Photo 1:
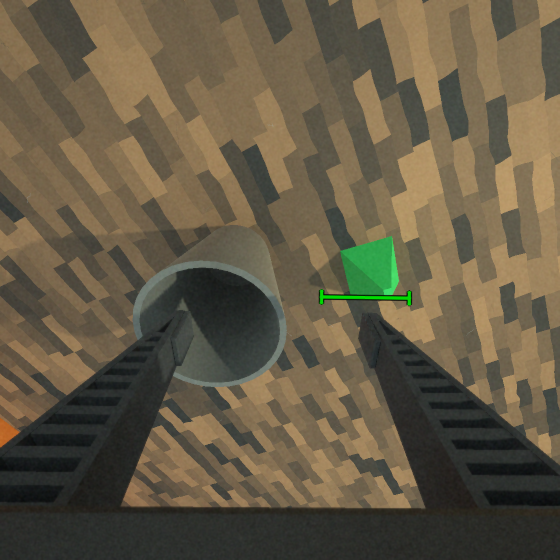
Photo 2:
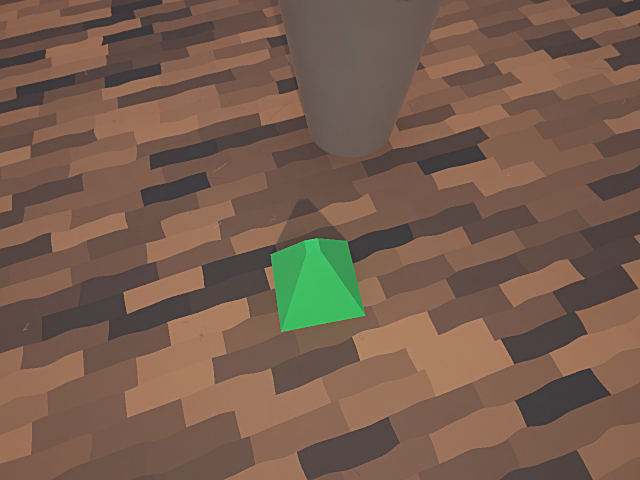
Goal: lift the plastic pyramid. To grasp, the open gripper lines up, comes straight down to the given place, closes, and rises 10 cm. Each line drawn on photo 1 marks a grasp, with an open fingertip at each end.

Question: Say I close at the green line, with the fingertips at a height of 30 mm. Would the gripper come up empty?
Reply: Yes
